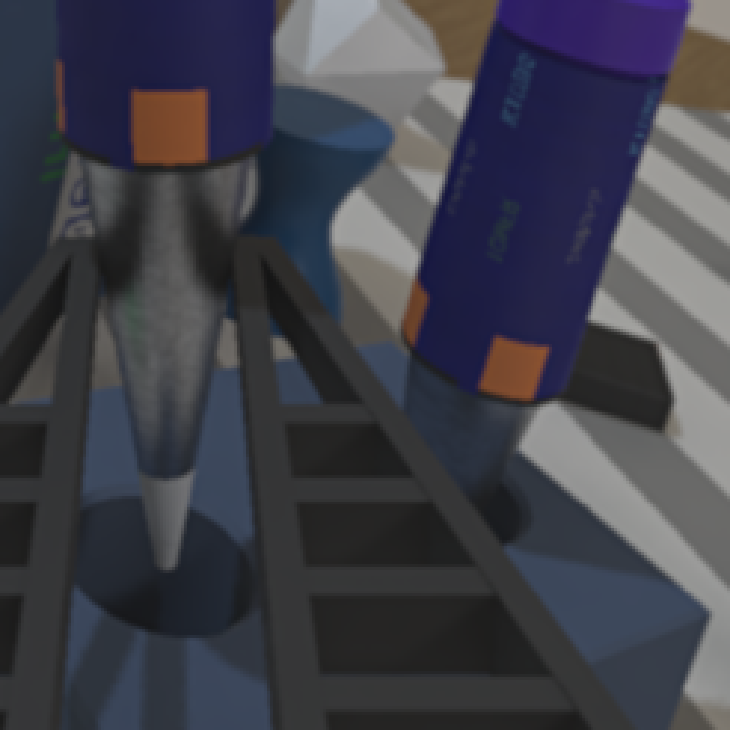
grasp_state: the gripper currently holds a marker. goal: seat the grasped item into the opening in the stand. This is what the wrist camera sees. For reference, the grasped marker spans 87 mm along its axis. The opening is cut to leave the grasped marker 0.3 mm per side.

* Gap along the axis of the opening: 1.3 mm
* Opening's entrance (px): x=161, y=555
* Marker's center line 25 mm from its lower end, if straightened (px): x=232, y=320
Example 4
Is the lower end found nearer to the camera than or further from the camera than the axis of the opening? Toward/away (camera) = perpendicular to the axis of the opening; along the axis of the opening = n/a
Nearer
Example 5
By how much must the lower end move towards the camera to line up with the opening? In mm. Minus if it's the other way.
-2.5
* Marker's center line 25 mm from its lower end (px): x=166, y=316
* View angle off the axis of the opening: 53°
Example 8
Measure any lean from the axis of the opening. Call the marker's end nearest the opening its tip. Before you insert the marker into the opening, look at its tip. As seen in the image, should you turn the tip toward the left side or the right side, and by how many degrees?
The left side, 13 degrees
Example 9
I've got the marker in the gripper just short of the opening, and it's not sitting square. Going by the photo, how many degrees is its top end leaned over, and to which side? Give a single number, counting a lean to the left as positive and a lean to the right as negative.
13°
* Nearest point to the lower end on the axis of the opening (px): x=165, y=542
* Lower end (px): x=166, y=562
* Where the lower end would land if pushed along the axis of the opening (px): x=162, y=574
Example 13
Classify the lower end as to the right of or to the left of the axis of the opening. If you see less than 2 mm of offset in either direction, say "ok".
ok
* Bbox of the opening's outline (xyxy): [65, 489, 258, 631]
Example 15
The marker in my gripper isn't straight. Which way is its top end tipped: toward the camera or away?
Toward the camera.
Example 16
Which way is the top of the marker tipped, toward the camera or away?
toward
